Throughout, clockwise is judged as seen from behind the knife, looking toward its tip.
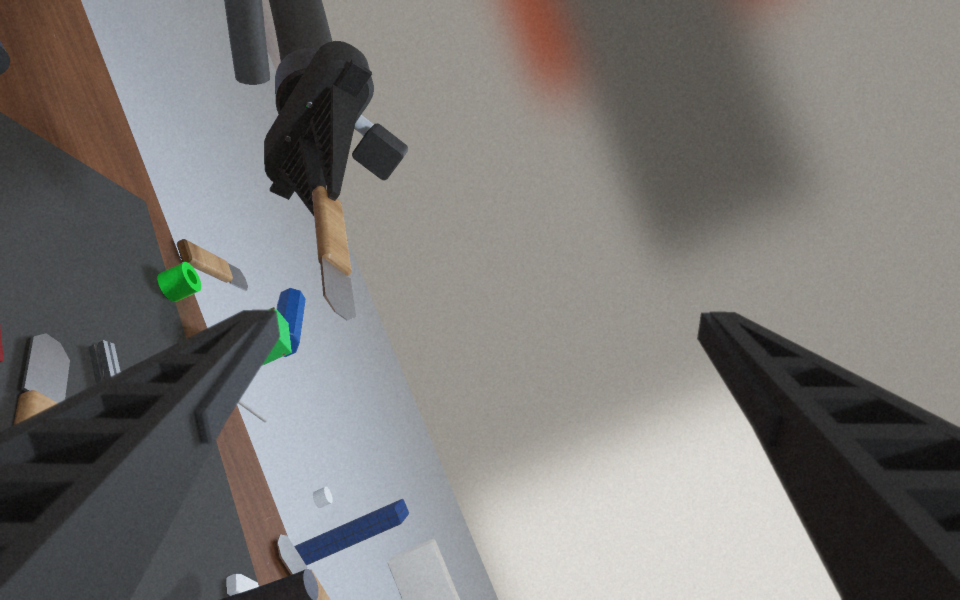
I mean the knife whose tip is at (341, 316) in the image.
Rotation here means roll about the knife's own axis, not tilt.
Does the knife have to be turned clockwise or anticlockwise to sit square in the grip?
Clockwise

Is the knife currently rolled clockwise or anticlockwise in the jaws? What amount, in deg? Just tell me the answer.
Anticlockwise, 16°
